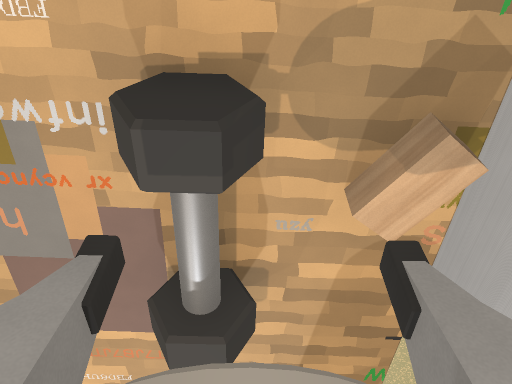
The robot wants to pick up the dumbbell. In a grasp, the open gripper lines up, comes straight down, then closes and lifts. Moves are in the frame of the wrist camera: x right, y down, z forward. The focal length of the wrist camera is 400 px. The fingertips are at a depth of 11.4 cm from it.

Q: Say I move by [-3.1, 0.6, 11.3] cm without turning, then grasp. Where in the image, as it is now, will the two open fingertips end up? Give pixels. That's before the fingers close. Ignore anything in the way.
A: [134, 231] and [265, 234]

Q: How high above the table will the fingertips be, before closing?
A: 2.3 cm

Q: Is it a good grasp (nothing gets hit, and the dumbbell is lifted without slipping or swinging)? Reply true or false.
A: true

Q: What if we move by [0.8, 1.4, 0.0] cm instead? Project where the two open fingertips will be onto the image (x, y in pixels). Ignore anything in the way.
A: [152, 297] and [410, 301]

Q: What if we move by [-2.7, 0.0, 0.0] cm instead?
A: [28, 249] and [287, 254]
